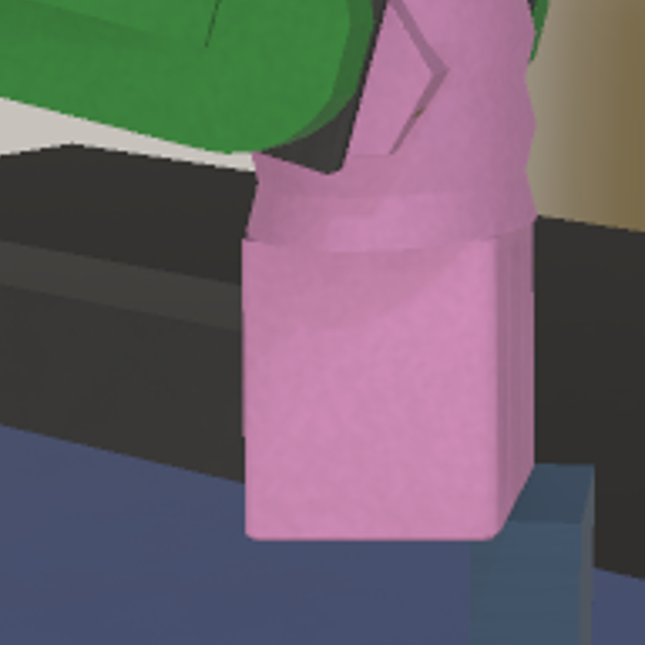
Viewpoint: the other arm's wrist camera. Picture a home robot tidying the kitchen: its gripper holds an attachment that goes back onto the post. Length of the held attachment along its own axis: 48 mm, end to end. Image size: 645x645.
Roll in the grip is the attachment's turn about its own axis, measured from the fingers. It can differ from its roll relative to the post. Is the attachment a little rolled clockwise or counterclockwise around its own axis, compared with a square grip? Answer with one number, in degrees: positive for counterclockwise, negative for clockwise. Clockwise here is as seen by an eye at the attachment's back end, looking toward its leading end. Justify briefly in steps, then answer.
Across its leading end, its midline runs from [280, 500] to [518, 500]
Square in the fingers, that would run from [286, 495] to [514, 505]
So it's rolled about 8° counterclockwise
Answer: 8
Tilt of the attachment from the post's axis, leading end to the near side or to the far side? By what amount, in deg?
near side, 7°
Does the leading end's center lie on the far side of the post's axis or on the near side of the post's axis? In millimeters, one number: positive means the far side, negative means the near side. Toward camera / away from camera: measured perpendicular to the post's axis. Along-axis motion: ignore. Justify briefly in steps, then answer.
Leading end at [399, 500], post at [535, 491]
Gap along the axis ≈ 1.6 mm
Pushed straight on, it lands at [399, 522]
Its miss has a component of 27.2 px to the near side
Scale that way ≈ 5.65 px/mm
Offset = 27.2 / 5.65 = 4.8 mm
Answer: -4.8
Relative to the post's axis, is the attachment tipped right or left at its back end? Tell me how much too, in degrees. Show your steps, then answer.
Leading end at [399, 500]
30 mm back along its center line: [394, 66]
If it were straight, that would be at [402, 73]
The difference has a component of 10.0 px left
At about 14.99 px/mm, that's 10.0 / 14.99 = 0.7 mm
Its back end leans asin(0.7 / 30) = 1° that way, so its leading end points right
Answer: left, 1°
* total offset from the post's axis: 10.6 mm
